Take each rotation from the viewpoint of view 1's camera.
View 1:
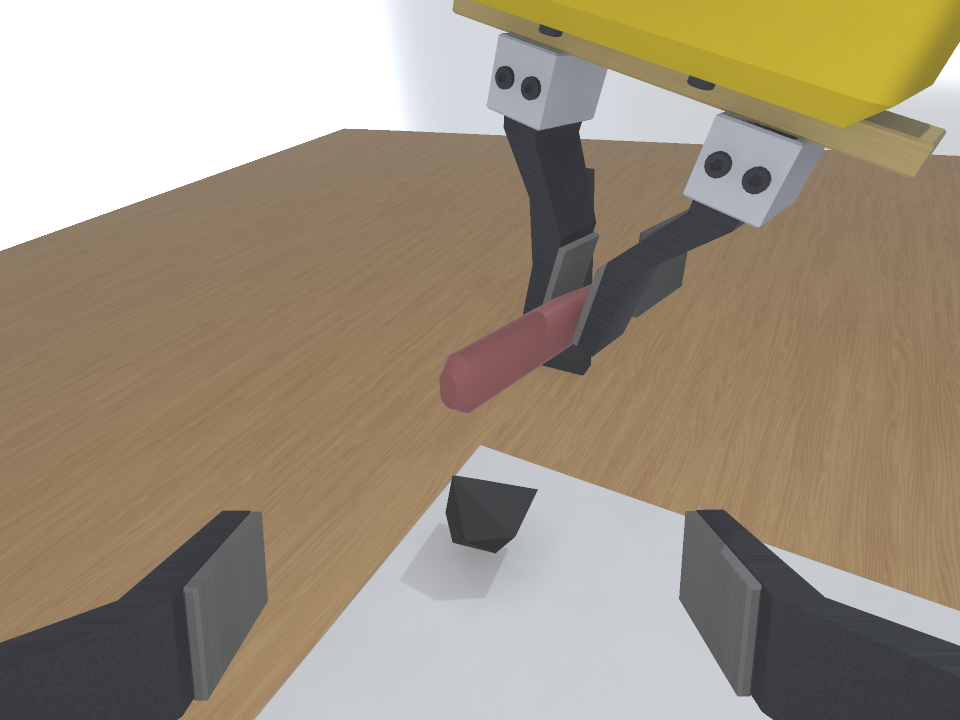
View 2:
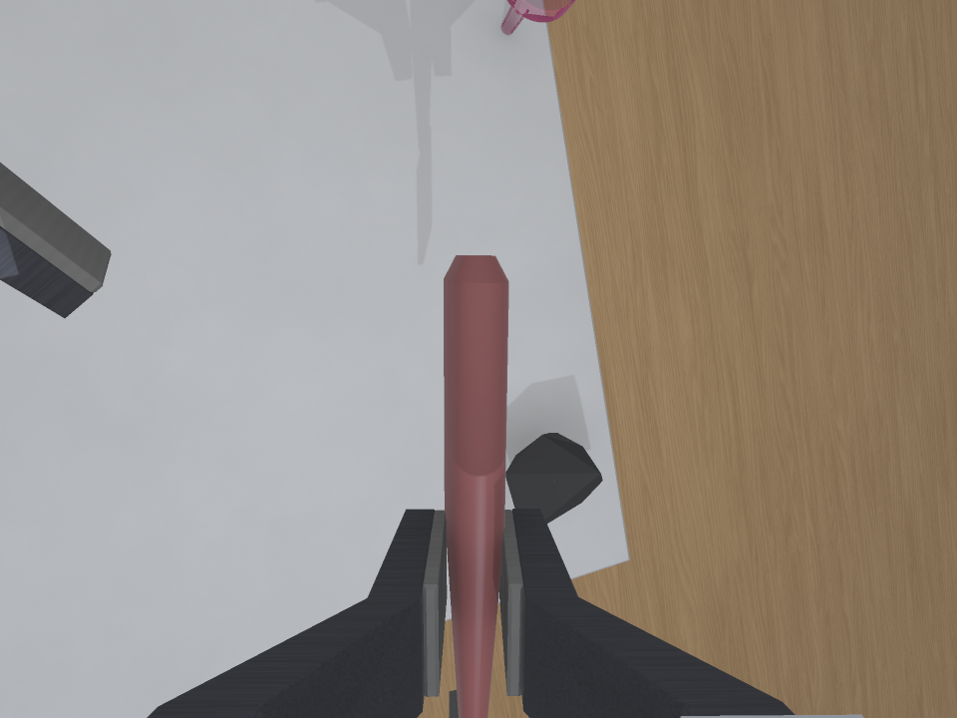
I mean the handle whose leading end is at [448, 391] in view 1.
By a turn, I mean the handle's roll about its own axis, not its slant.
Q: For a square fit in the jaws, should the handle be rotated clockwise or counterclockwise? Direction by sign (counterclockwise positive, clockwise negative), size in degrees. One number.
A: -15
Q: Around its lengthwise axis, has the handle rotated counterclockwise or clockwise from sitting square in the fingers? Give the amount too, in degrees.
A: 15° counterclockwise
